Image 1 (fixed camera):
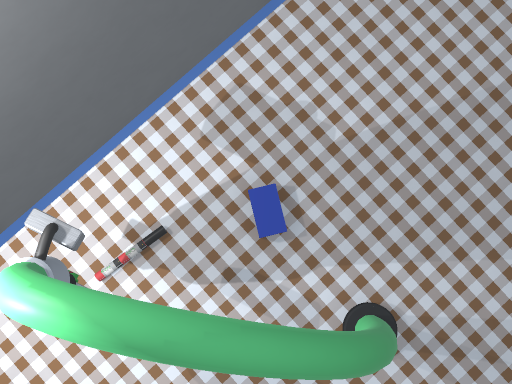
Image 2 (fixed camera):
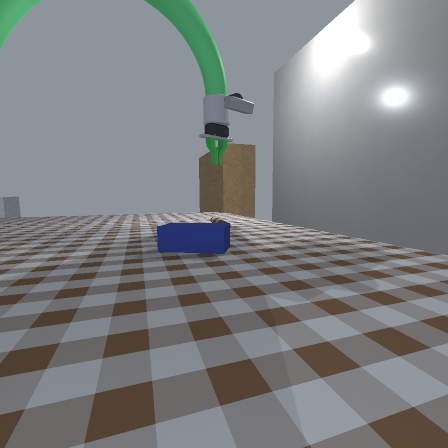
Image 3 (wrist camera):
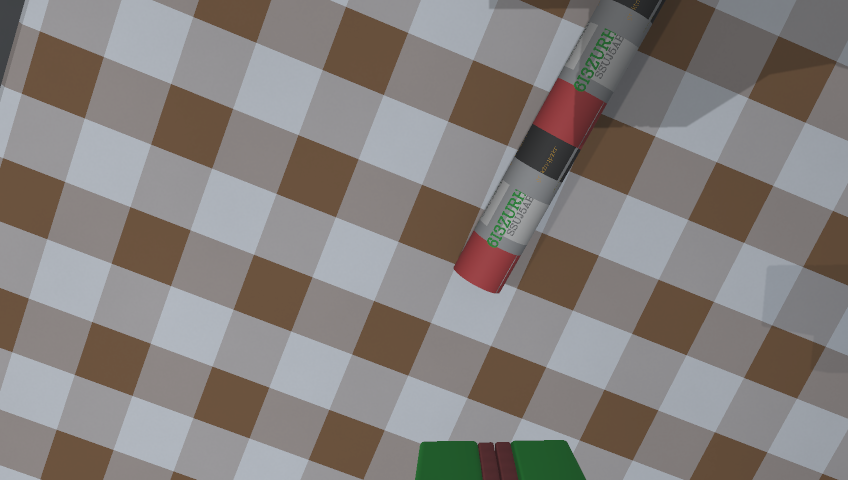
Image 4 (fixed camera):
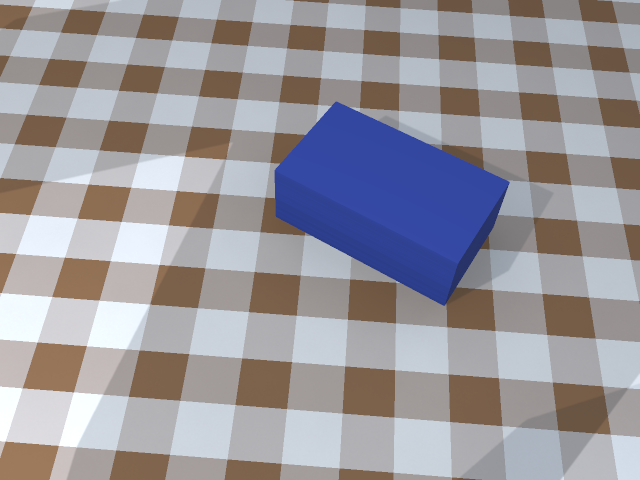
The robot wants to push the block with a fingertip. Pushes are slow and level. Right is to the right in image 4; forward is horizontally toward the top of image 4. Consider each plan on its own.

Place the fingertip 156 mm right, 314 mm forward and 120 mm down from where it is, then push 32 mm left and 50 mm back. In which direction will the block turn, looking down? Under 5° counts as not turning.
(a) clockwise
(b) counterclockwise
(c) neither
b

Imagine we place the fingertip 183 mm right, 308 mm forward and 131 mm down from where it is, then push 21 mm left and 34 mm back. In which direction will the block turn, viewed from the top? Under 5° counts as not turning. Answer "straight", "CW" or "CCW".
CW

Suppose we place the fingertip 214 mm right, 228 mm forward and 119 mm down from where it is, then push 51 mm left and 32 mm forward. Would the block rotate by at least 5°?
No
